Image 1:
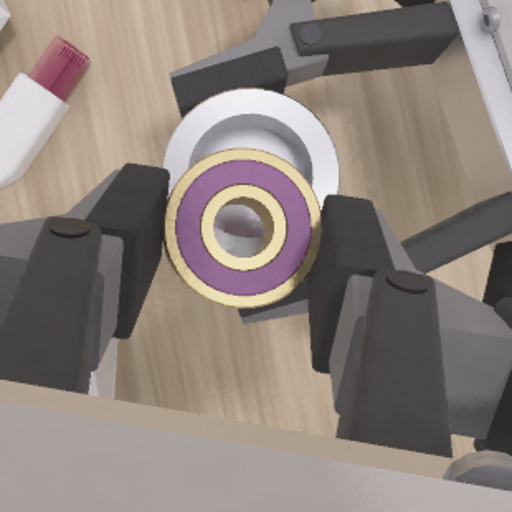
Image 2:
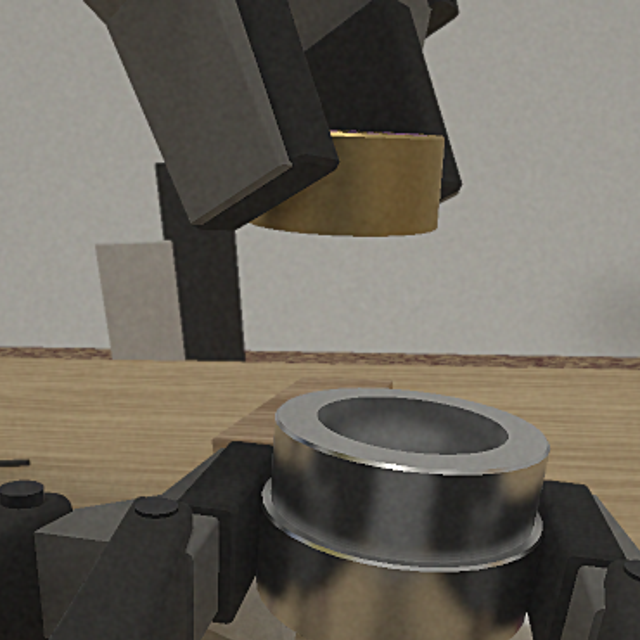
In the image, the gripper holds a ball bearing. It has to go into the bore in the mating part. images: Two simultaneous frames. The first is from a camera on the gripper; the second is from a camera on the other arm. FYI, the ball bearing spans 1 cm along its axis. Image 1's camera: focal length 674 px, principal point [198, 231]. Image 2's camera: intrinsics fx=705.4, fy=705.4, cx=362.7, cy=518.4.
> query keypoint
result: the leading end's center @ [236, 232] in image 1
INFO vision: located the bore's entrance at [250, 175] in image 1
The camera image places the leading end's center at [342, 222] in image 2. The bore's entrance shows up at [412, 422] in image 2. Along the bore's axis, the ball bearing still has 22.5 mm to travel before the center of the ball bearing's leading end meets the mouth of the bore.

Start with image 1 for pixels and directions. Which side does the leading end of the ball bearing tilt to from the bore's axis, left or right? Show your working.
Leading end at [236, 232]
10 mm back along its center line: [243, 227]
If it were straight, that would be at [236, 226]
The difference has a component of 7.2 px right
At about 6.88 px/mm, that's 7.2 / 6.88 = 1.0 mm
Its rear end leans asin(1.0 / 10) = 6° that way, so its leading end points left
Answer: Left
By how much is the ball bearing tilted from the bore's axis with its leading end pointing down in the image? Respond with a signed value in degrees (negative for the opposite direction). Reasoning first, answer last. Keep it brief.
Leading end at [236, 232]
10 mm back along its center line: [243, 227]
If it were straight, that would be at [236, 226]
The difference has a component of 1.2 px down in the image
At about 6.84 px/mm, that's 1.2 / 6.84 = 0.2 mm
Its rear end leans asin(0.2 / 10) = 1° that way, so its leading end points up in the image
Answer: -1
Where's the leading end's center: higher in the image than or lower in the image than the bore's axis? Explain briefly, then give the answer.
Leading end at [236, 232], bore at [250, 175]
Gap along the axis ≈ 22.5 mm
Pushed straight in, it lands at [234, 242]
Its miss has a component of 67.5 px down in the image
Scale that way ≈ 5.11 px/mm
Offset = 67.5 / 5.11 = 13.2 mm
Answer: Lower
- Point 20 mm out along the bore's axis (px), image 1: [253, 153]
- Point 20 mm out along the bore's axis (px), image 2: [433, 257]
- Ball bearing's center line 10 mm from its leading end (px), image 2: [344, 131]
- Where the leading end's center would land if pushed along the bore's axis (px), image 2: [328, 398]
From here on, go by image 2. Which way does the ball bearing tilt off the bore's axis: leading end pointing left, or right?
Right
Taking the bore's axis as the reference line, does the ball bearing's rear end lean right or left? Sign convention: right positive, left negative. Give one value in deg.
-3
